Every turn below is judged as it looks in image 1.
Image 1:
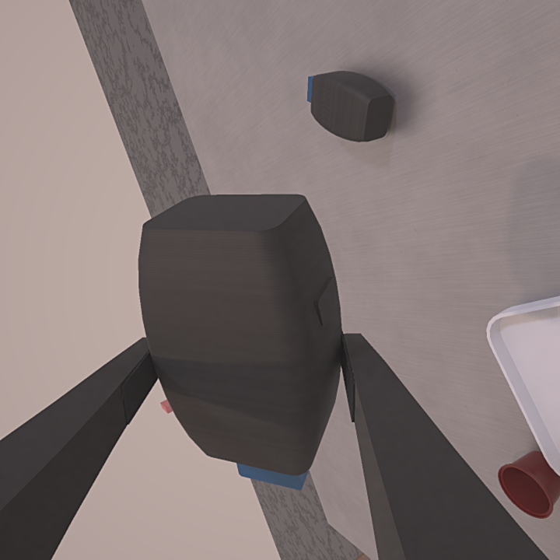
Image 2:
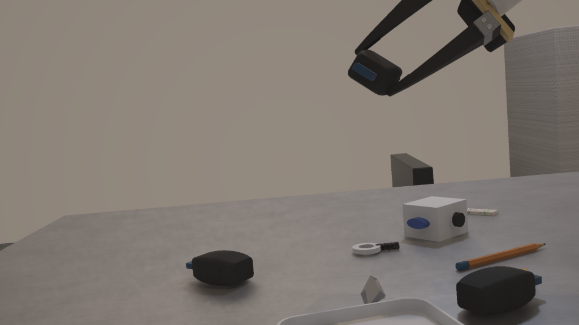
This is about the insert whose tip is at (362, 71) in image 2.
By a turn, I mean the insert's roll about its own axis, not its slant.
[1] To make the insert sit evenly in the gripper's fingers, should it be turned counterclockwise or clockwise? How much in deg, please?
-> 19 degrees counterclockwise
